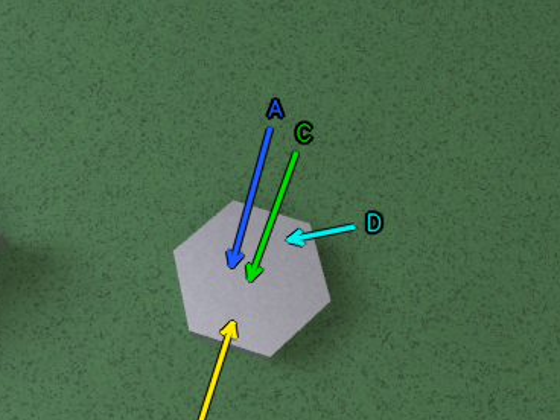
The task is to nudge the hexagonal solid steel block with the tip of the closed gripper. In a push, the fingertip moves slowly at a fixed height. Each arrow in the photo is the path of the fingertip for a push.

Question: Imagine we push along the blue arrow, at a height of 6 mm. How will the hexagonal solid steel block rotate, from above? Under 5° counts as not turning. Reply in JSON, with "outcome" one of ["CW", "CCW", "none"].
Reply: {"outcome": "CCW"}
